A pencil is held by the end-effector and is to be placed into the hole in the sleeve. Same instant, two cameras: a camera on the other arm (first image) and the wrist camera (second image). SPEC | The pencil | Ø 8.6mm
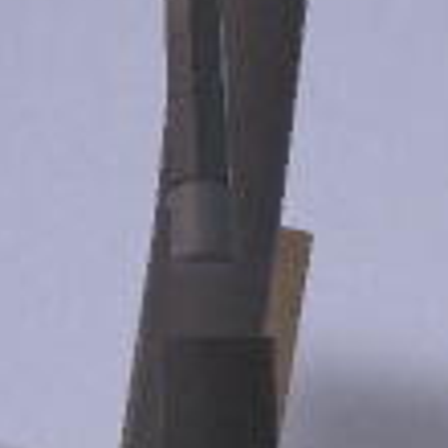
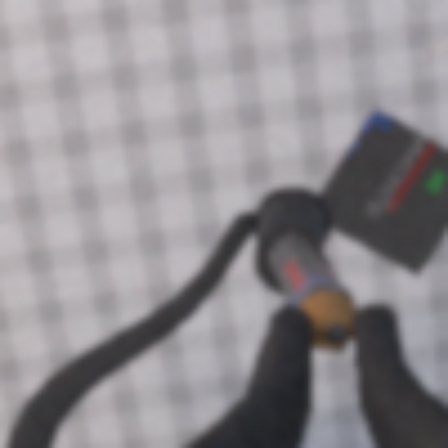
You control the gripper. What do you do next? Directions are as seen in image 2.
Tilt the pencil's back end 4° to the left and 10° toward the bottom of the picture, pivoting on its leading end. Move the pencil 1 mm to the left and 3 mm toward the bottom of the picture. Then push it straight in.
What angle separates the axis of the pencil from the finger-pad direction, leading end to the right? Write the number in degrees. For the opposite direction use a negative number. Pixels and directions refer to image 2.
-4
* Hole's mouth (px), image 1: (216, 337)
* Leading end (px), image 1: (206, 268)
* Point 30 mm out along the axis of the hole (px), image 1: (213, 102)
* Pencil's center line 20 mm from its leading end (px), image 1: (198, 123)
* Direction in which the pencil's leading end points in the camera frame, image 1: [0.06, 1.00, -0.07]
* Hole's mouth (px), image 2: (289, 260)
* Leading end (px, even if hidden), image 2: (290, 257)
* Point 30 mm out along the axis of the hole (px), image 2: (285, 304)
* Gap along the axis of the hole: 9 mm
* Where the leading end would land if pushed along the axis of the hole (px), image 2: (291, 246)
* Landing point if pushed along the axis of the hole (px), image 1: (207, 338)
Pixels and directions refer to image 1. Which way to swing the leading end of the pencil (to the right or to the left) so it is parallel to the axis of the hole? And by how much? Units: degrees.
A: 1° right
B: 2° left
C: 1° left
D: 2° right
B
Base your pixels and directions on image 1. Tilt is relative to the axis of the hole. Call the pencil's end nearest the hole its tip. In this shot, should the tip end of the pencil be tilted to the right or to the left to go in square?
It should be tilted to the left.
